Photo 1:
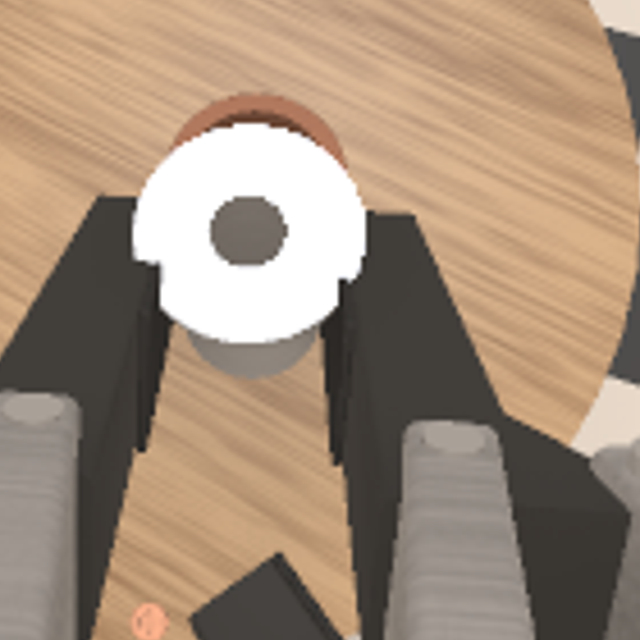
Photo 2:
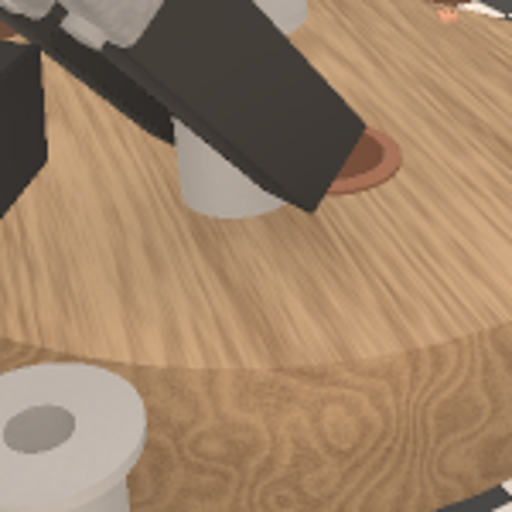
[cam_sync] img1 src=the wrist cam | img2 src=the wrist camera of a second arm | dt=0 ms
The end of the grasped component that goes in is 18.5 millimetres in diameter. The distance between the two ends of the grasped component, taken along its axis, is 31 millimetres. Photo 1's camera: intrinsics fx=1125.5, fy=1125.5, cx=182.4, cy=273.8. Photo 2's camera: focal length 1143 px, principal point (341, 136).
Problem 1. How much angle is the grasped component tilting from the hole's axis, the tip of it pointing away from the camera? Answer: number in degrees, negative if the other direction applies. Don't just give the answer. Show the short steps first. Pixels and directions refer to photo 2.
Tip at (239, 189)
10 mm back along its center line: (234, 133)
If it were straight, that would be at (236, 133)
The difference has a component of 0.4 px further from the camera
At about 2.87 px/mm, that's 0.4 / 2.87 = 0.1 mm
Its tail end leans asin(0.1 / 10) = 1° that way, so its tip points nearer to the camera
=> -1

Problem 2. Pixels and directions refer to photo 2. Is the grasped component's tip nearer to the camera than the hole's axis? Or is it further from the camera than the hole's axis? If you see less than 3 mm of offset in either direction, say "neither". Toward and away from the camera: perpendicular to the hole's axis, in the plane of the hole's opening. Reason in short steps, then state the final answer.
Photo 2: tip at (239, 189), hole at (327, 152)
Photo 1: tip at (252, 311), hole at (255, 173)
Let g be the gap along the axis, d the offset away from photo 2's camera, and s the offset to the right in photo 2
s ≈ -14.7 mm
In photo 2 it looks -5.6 mm out along the axis: 0.89 g + 0.46 d + 0.02 s = -5.6
In photo 1 it looks 0.6 mm across the axis (right is positive): -0.73 d + 0.68 s = 0.6
Solving: g = 1.5 mm, d = -14.5 mm
=> Nearer
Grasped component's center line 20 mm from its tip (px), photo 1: (249, 263)
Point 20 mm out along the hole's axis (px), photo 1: (259, 108)
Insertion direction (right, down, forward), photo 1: [0.04, 0.32, 0.95]
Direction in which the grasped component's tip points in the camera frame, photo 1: [0.07, 0.31, 0.95]
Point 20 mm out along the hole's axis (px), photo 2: (325, 45)
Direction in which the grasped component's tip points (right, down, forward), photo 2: [0.04, 0.90, 0.44]
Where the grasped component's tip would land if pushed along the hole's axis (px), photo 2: (240, 197)
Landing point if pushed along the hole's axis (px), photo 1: (251, 314)

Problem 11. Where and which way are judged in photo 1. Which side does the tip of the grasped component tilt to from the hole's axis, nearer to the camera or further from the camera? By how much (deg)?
Further, 1°
